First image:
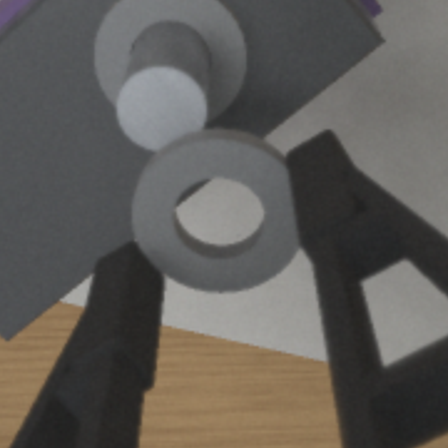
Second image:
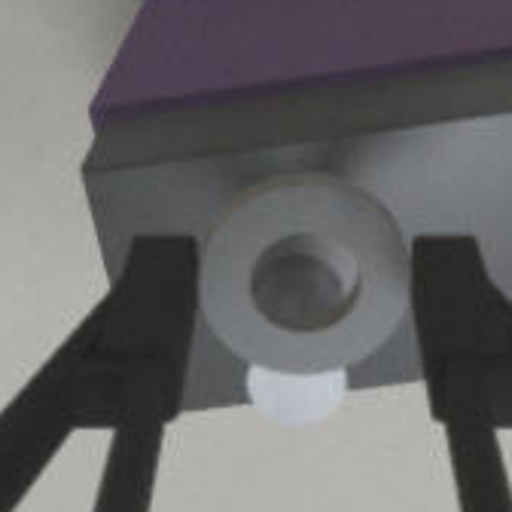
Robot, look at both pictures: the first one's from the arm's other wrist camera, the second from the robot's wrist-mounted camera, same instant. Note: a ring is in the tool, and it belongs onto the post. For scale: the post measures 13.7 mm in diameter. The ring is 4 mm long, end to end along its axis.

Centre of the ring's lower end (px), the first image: (220, 206)

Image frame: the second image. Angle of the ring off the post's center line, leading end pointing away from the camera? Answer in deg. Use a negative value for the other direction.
0
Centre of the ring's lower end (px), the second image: (303, 268)

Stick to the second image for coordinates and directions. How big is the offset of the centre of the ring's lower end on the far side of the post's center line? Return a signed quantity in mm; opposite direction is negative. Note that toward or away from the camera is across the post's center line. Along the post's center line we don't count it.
-18.3

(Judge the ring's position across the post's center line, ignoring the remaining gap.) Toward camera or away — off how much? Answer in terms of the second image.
18.3 mm toward the camera.
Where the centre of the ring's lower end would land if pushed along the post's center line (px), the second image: (303, 265)
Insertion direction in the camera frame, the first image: [0.00, -0.41, 0.91]
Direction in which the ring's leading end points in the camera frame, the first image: [0.04, -0.44, 0.90]
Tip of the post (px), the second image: (296, 383)
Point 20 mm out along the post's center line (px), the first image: (152, 162)
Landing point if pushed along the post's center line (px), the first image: (220, 203)
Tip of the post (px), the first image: (161, 110)

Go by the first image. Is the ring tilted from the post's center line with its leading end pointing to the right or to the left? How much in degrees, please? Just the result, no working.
Right, 2°
